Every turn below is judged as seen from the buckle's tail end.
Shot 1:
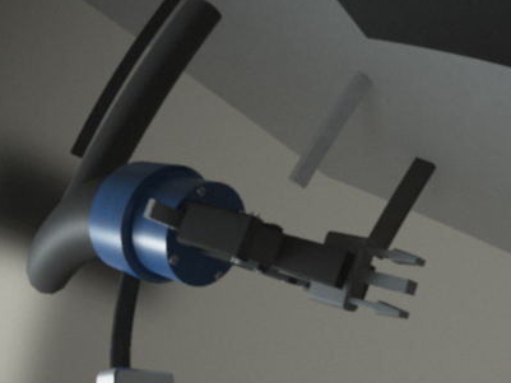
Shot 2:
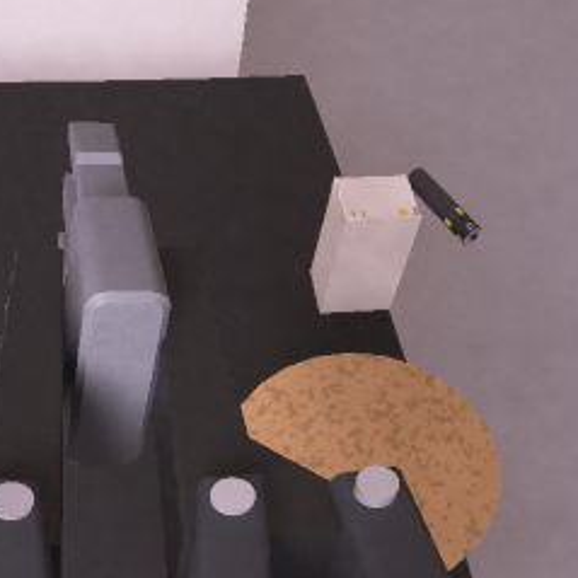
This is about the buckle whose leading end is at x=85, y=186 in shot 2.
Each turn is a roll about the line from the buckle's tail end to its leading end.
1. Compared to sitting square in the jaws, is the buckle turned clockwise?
yes

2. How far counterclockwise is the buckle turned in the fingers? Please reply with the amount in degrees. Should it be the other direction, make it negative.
-4
